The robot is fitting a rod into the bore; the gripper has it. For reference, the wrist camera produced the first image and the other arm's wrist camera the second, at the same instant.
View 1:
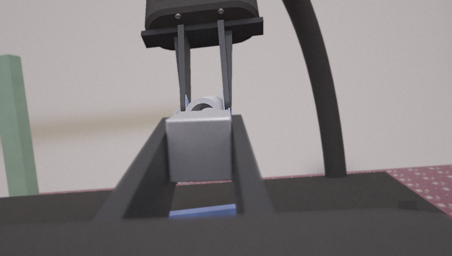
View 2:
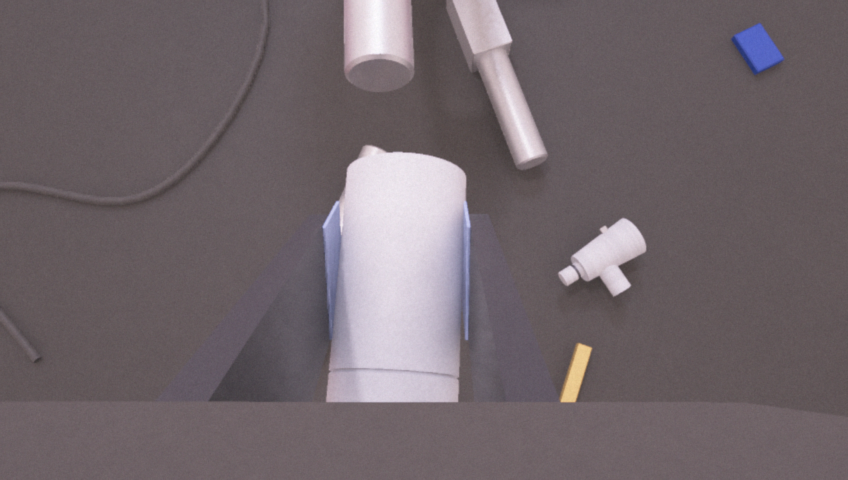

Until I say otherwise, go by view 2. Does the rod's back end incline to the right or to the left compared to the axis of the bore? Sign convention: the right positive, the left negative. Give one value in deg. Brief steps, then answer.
Tip at (379, 76)
10 mm back along its center line: (378, 37)
If it were straight, that would be at (382, 37)
The difference has a component of 4.2 px to the left
At about 4.39 px/mm, that's 4.2 / 4.39 = 1.0 mm
Its back end leans asin(1.0 / 10) = 6° that way, so its tip points to the right
Answer: -6
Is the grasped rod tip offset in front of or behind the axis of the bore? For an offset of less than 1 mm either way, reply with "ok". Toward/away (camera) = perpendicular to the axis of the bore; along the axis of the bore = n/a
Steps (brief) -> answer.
Tip at (379, 76), bore at (406, 176)
Gap along the axis ≈ 24.3 mm
Pushed straight in, it lands at (371, 177)
Its miss has a component of 3.1 px away from the viewer
Scale that way ≈ 1.71 px/mm
Offset = 3.1 / 1.71 = 1.8 mm
Answer: behind
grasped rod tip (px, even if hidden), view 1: (209, 120)
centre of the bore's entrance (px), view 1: (203, 116)
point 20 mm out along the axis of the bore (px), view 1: (198, 119)
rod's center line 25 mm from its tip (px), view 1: (208, 125)
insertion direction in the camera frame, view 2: [-0.05, 0.96, -0.27]
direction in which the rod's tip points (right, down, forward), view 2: [0.05, 0.96, -0.28]
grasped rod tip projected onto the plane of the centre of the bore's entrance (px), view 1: (214, 117)
